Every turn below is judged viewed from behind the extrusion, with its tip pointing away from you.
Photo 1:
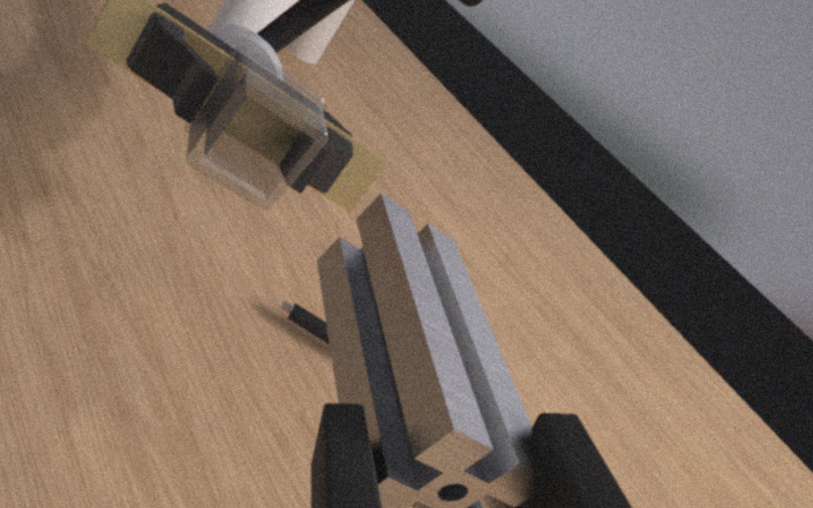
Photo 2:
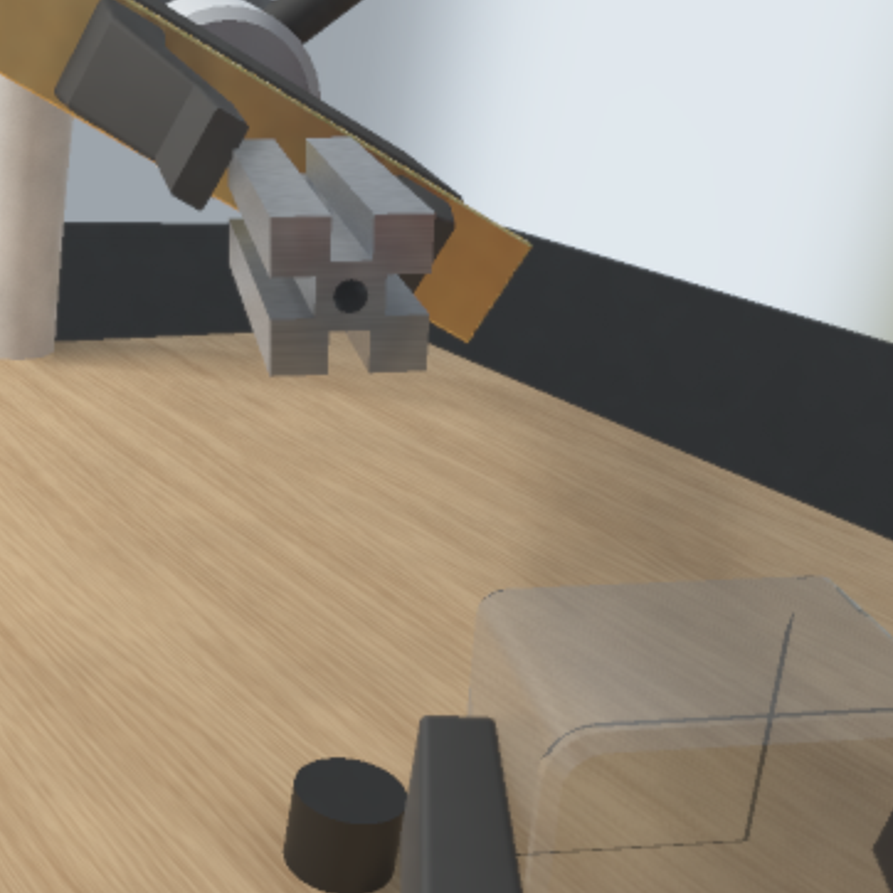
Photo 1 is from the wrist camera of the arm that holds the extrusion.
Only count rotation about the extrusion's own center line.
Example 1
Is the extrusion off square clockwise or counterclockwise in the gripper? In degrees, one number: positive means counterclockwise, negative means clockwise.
-30.9
